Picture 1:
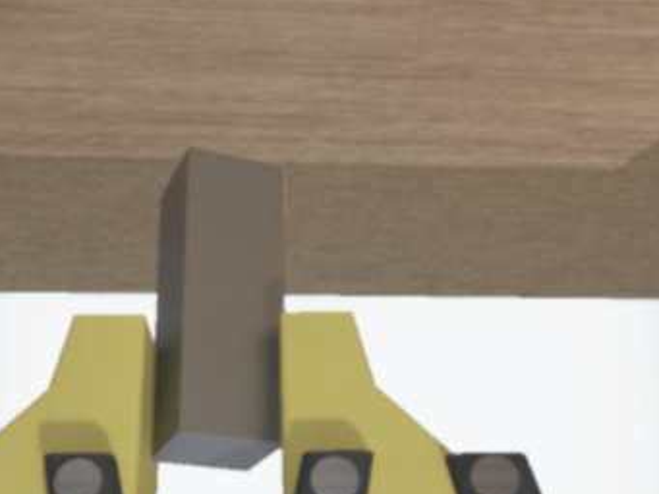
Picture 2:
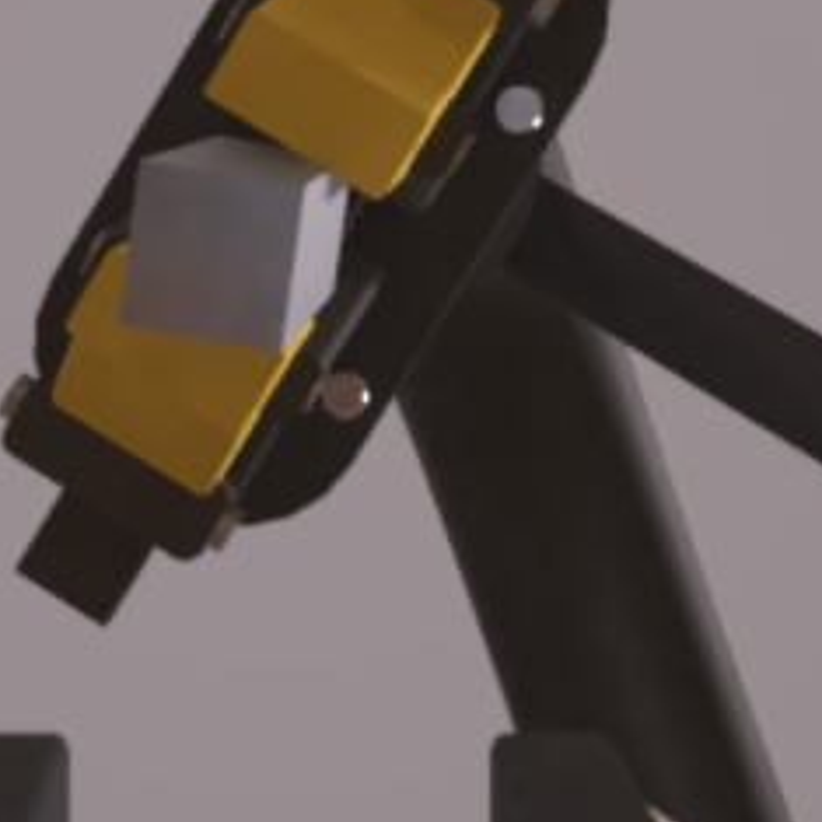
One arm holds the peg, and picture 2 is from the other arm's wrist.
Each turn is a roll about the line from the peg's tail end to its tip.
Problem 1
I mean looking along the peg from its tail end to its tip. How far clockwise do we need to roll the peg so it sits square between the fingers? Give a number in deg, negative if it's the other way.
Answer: -23
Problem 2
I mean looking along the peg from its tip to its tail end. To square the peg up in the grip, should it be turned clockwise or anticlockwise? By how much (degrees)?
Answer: Clockwise, 23°
